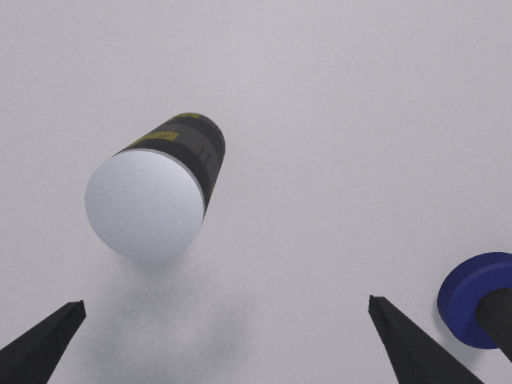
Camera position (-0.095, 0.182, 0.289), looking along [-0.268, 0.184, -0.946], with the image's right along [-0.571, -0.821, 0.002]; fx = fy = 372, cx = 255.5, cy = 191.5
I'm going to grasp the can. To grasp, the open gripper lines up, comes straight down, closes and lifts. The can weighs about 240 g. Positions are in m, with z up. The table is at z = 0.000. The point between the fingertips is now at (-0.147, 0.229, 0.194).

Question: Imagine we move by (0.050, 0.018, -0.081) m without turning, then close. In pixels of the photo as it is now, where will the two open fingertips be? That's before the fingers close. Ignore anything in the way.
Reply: (59, 150) and (237, 147)

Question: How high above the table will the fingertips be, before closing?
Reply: 0.112 m

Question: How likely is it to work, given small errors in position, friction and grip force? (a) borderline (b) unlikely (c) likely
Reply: b

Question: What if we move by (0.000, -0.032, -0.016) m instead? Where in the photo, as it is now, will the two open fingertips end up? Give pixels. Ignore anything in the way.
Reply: (177, 231) and (440, 226)

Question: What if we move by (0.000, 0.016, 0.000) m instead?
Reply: (46, 333) and (322, 328)

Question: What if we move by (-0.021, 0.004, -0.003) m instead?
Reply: (124, 352) and (386, 347)

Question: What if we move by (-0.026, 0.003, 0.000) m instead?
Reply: (133, 367) and (399, 363)

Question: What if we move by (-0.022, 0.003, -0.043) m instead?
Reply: (160, 284) and (360, 281)

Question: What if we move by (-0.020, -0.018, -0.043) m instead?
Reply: (194, 257) and (400, 254)

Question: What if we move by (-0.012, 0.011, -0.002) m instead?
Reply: (86, 347) and (354, 342)

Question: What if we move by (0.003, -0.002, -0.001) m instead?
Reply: (84, 294) and (367, 289)
